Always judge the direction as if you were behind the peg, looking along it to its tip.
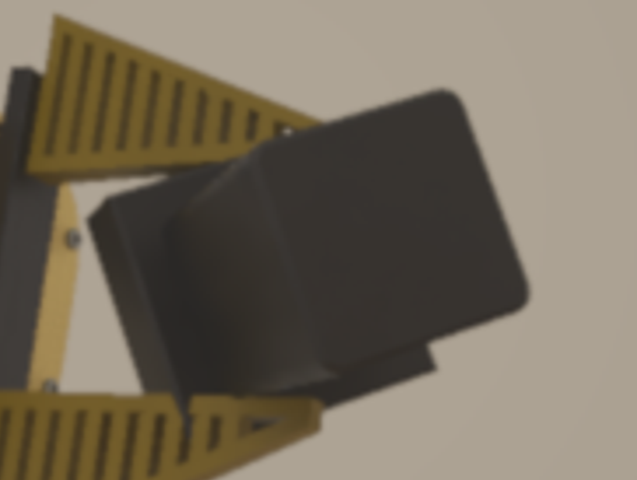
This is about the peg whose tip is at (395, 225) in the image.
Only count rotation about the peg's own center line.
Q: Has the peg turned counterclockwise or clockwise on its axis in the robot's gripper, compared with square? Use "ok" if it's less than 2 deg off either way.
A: clockwise

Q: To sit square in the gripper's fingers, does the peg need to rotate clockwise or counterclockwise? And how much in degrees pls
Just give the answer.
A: counterclockwise, 28 deg
